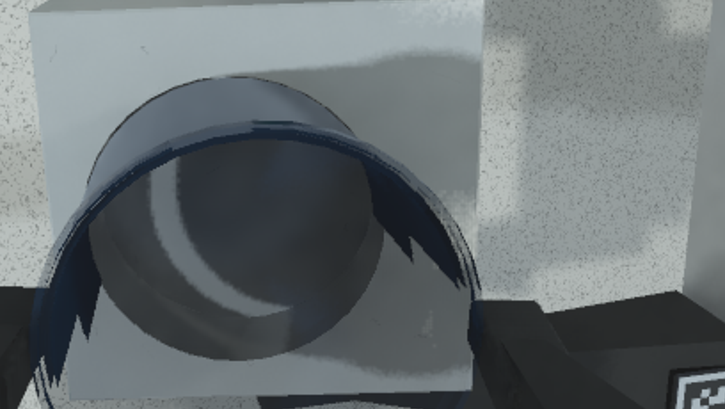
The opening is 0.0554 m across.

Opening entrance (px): x=233, y=225
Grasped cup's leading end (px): x=232, y=222
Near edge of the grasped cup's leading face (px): x=248, y=78
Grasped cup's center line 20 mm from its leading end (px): x=242, y=265
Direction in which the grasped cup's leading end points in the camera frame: [-0.10, -0.32, 0.94]
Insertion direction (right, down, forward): [0.01, -0.32, 0.95]
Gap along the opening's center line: 4.0 mm
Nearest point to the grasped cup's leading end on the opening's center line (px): x=232, y=232
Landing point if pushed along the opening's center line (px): x=233, y=215

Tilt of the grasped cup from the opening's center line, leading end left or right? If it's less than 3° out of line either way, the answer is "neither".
Left

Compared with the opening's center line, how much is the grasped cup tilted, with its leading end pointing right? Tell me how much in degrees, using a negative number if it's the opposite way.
-6.8

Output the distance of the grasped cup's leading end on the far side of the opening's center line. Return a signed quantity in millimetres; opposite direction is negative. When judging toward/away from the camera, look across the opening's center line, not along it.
-1.9
